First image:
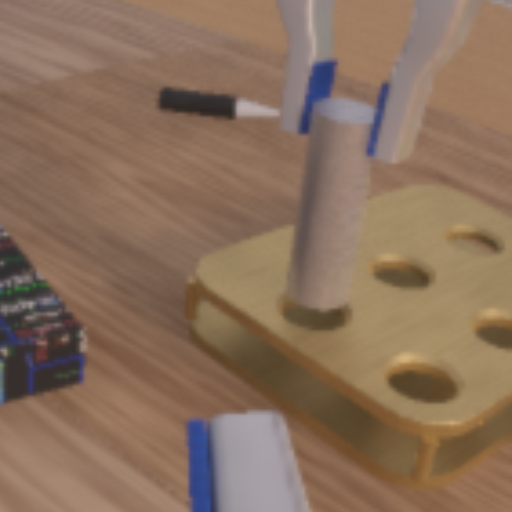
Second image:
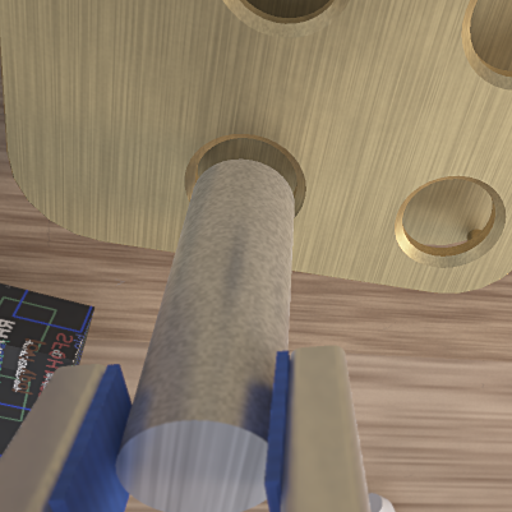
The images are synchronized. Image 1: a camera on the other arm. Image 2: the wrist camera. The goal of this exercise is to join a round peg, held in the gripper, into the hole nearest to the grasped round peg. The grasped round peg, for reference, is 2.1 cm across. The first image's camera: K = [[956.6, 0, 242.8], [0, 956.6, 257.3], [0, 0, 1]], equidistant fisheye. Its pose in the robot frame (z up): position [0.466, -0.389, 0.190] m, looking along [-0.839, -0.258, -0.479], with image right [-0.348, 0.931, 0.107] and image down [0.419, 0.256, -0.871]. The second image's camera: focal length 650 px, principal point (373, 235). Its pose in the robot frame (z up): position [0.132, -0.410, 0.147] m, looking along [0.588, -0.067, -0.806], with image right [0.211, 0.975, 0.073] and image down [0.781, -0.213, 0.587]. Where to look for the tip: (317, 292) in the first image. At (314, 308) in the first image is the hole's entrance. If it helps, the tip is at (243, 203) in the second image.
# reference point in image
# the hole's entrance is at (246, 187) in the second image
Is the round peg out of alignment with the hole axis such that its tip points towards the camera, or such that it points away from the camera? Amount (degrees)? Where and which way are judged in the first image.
0.0°
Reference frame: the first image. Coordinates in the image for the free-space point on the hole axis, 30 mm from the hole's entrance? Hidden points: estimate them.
(327, 228)
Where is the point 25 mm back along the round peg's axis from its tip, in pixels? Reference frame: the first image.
(328, 224)
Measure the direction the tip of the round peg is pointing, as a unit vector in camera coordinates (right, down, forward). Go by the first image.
[-0.11, 0.87, 0.48]
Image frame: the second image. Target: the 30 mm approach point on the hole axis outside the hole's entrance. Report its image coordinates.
(231, 276)
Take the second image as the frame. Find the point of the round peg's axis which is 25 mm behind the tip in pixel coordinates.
(231, 280)
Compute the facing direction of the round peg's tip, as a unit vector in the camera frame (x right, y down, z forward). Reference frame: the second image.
[-0.07, -0.59, 0.81]
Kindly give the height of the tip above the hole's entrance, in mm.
6
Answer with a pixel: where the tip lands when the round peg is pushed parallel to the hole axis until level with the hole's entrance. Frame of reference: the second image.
(246, 187)
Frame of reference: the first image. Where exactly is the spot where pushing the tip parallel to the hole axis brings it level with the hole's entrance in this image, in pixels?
(314, 308)
